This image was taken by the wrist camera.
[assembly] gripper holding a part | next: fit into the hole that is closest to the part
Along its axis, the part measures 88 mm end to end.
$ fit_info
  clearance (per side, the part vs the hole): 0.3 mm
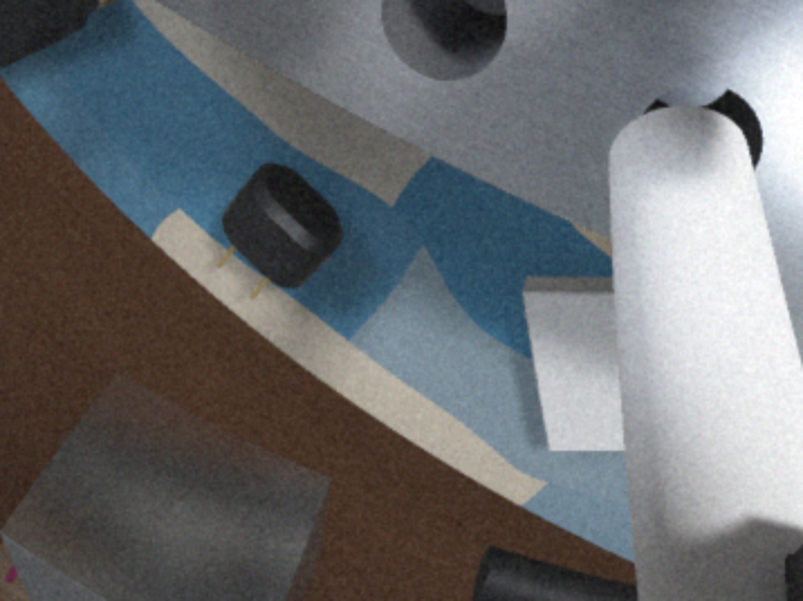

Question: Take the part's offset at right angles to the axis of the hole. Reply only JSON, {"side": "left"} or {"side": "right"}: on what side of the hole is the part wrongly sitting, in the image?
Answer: {"side": "left"}

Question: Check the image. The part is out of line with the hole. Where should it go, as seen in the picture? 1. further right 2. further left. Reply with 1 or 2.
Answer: 1

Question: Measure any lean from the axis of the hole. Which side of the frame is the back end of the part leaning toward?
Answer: Right

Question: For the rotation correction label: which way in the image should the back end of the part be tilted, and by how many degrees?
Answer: Left, 2°

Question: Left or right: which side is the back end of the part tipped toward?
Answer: Right

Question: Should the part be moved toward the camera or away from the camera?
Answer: away from the camera

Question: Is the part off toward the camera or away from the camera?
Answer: toward the camera

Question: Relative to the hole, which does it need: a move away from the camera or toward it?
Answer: away

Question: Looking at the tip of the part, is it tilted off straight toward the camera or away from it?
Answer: Toward
